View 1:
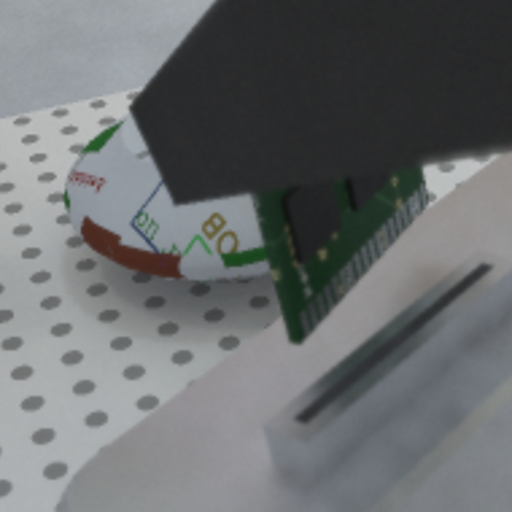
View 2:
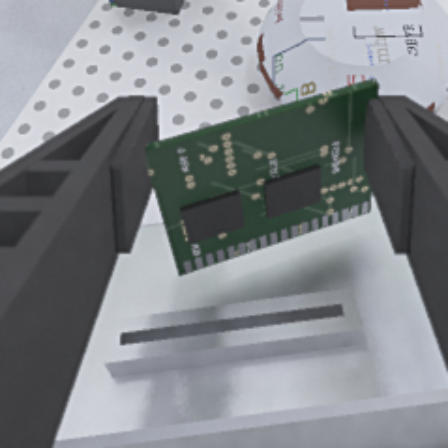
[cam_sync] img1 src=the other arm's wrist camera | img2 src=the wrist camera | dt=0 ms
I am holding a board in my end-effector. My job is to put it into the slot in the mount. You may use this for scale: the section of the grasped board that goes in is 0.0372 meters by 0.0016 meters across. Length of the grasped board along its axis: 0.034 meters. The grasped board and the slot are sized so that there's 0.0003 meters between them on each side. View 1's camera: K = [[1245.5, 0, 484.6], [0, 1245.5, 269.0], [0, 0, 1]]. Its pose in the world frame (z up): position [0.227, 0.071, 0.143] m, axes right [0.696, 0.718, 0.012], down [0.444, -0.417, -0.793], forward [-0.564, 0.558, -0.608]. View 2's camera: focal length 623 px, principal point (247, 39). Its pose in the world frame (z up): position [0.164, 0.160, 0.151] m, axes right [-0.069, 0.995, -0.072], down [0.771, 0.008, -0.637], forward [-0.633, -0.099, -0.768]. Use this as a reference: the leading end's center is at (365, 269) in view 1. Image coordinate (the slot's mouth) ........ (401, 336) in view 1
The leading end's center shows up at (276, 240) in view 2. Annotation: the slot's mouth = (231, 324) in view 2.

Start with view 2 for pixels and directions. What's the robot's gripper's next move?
Twist the board 13° clockwise, as seen from its tail end. Move the board 10.0 mm left and 13.4 mm to the near side. Then push it straight in.

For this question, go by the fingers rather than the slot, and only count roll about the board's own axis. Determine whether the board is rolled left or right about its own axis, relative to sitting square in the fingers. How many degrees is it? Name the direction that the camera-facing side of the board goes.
right, 19°
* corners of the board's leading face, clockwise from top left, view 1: (419, 204), (429, 204), (300, 346), (290, 344)
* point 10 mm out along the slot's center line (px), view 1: (388, 270)
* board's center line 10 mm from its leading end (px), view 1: (351, 204)
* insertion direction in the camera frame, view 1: [0.12, 0.84, 0.53]
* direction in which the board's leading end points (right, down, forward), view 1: [0.14, 0.85, 0.51]
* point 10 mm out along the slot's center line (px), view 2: (225, 296)
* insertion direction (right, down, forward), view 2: [0.09, 0.75, 0.66]
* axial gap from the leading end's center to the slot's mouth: 0.9 mm
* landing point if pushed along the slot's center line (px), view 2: (276, 243)
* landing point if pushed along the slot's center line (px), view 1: (366, 274)

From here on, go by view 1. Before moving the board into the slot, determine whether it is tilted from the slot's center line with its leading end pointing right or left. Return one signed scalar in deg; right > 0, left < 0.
1
